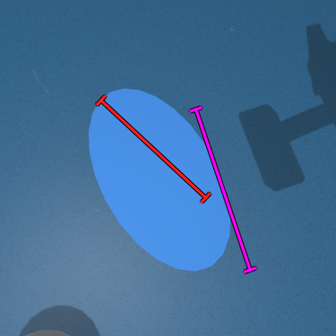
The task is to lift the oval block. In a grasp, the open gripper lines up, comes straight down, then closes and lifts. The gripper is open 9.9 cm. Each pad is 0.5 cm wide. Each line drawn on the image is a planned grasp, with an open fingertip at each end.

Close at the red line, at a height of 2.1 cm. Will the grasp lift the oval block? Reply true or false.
false
